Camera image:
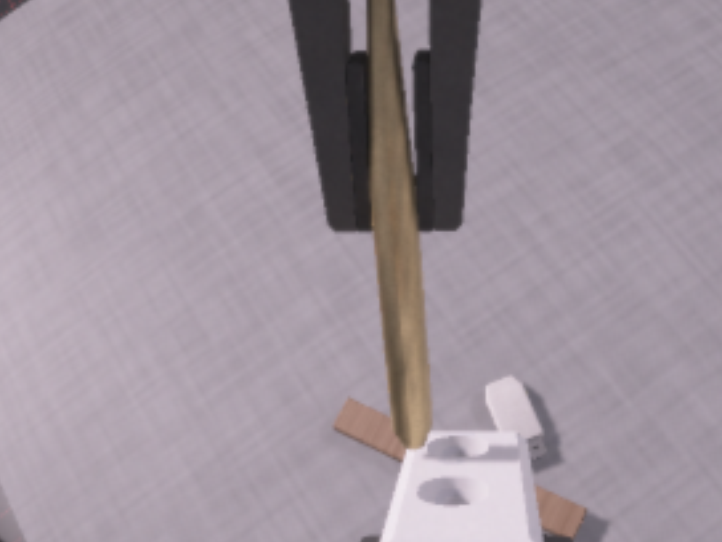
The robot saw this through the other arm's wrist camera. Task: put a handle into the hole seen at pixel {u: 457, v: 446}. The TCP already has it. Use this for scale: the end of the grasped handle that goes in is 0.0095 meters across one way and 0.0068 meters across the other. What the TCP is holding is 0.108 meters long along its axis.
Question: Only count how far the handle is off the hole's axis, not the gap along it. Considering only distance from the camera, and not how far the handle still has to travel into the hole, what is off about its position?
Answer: It is too close to the camera
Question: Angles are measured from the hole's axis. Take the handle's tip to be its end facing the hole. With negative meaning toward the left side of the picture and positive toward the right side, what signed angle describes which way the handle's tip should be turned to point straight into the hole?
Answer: -3°
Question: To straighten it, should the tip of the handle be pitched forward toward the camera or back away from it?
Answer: The tip should be pitched forward toward the camera.
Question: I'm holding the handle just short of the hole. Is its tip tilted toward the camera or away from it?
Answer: Away from the camera.
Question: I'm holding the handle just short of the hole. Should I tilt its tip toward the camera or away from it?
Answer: Toward the camera.
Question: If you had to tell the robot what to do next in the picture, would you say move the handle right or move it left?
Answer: I'd say move it right.
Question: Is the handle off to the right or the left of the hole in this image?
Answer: The left
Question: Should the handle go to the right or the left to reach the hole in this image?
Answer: The right
